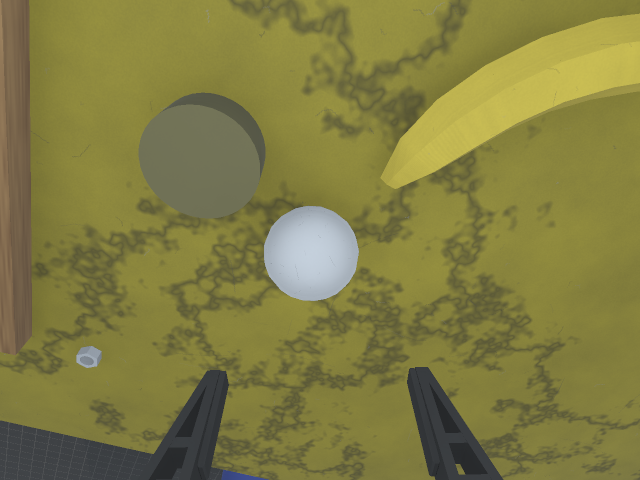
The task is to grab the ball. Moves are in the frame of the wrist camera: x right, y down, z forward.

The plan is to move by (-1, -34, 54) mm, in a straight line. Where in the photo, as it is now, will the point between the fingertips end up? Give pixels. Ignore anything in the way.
(316, 260)

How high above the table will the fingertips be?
40 mm

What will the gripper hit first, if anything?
Nothing

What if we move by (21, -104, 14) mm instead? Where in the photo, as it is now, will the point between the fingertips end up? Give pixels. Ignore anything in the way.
(378, 66)

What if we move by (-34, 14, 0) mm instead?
(210, 418)

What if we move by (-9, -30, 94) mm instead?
(302, 263)

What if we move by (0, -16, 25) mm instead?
(318, 309)

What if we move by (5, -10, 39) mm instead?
(329, 318)
